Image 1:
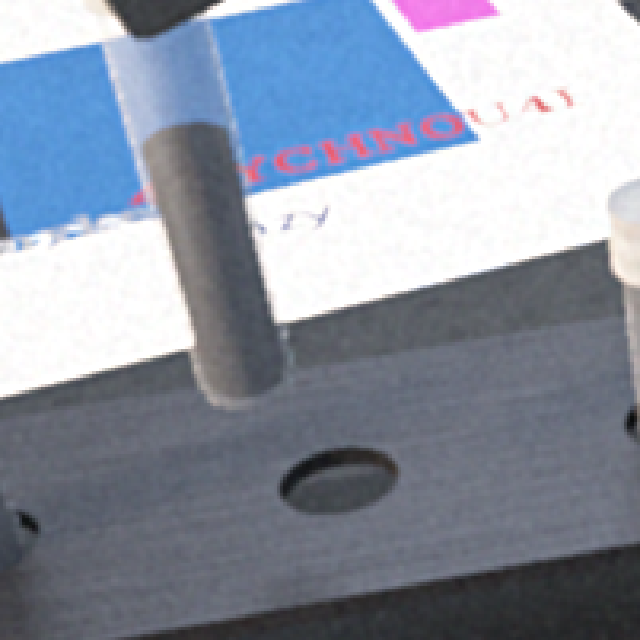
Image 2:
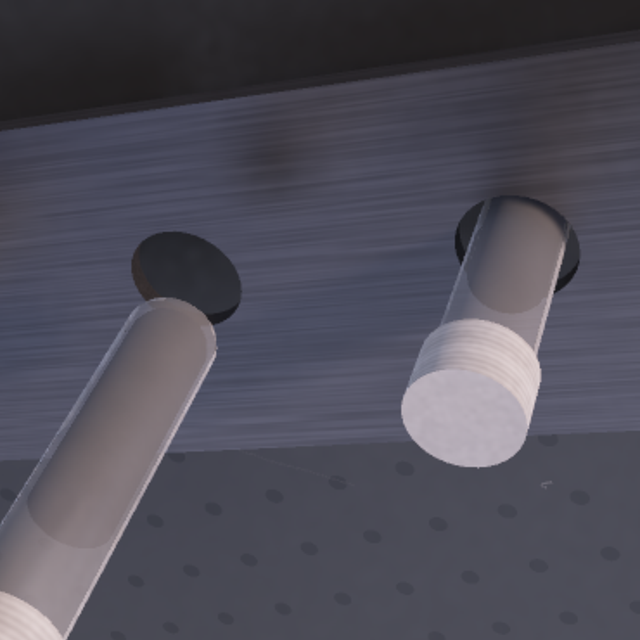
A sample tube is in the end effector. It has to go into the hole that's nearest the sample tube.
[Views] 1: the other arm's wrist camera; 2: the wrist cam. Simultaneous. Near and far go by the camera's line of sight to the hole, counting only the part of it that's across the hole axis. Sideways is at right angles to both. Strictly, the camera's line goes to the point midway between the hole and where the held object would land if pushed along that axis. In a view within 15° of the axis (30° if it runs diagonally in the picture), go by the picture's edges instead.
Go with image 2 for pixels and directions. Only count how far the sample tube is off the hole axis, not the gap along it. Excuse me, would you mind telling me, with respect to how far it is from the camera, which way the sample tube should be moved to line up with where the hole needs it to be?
Farther from the camera
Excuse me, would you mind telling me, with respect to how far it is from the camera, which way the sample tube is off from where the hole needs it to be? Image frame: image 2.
Too near the camera
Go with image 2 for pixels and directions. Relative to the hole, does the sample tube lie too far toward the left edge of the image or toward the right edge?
It lies too far toward the right edge.
